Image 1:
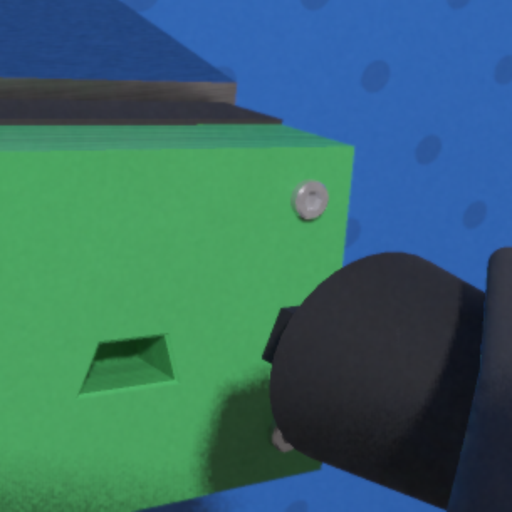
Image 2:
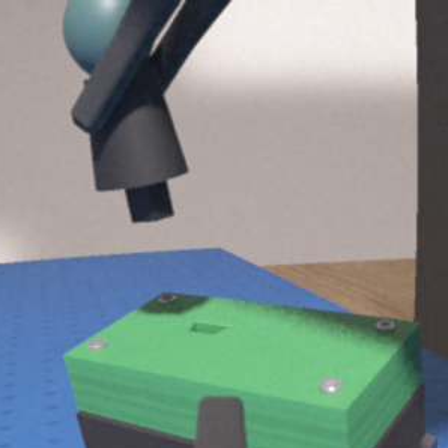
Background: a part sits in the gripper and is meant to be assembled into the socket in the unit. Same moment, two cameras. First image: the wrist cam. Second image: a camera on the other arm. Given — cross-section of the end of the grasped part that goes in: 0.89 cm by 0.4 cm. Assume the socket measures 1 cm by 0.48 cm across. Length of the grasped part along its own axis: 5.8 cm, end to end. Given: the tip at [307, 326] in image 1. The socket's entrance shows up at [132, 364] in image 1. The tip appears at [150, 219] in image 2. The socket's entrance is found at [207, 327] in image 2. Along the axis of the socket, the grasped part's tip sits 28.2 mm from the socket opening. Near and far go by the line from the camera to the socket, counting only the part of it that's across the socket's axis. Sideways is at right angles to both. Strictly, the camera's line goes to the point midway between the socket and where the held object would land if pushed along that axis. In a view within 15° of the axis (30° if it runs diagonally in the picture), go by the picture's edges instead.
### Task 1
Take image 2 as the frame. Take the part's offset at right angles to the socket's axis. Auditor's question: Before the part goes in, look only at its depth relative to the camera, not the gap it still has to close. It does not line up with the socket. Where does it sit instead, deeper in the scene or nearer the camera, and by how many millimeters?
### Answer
Nearer the camera, 9.2 mm
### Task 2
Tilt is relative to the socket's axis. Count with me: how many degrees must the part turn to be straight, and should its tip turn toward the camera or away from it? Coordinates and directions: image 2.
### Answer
4 degrees, away from the camera.
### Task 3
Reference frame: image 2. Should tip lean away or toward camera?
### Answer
away
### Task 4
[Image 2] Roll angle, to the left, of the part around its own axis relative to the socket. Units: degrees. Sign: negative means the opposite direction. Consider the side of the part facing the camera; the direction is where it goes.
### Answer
1
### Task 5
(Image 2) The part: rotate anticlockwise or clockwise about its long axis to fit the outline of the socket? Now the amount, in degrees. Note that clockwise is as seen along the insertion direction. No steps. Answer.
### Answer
Anticlockwise, 1°
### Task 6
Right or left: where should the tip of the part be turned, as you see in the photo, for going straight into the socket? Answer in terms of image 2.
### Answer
left
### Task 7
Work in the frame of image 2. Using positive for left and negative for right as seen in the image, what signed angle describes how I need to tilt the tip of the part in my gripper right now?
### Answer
2°
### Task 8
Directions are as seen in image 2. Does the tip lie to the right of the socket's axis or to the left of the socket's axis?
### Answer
Left
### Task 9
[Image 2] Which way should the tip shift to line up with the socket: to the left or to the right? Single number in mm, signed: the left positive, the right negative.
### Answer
-7.5
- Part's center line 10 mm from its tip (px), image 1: [390, 365]
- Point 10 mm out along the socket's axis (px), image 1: [184, 396]
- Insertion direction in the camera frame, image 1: [-0.69, -0.16, 0.71]
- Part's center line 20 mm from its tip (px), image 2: [128, 117]
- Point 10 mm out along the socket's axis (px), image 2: [199, 284]
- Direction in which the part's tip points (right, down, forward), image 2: [0.19, 0.91, 0.38]
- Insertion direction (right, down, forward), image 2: [0.14, 0.89, 0.44]
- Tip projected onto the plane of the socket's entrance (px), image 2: [175, 351]
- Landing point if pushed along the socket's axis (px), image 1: [140, 245]
